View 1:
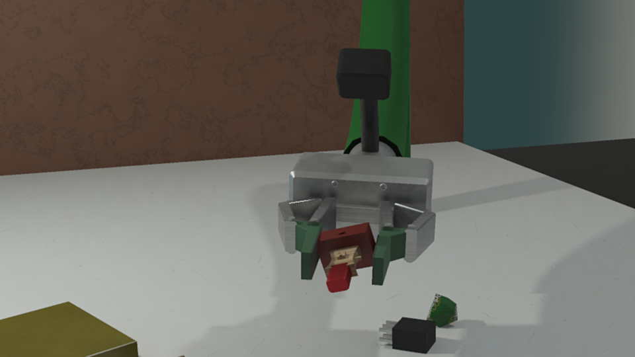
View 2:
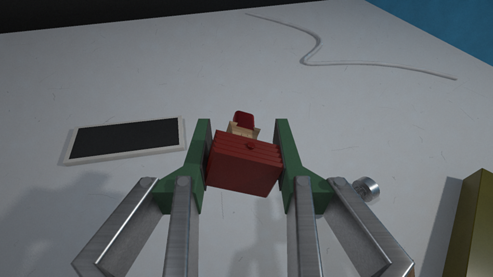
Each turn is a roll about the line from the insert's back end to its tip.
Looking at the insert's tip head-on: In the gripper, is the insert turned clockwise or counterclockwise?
Counterclockwise
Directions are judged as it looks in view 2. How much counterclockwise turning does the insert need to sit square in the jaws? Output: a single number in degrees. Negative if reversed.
17
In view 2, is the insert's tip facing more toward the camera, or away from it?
Away
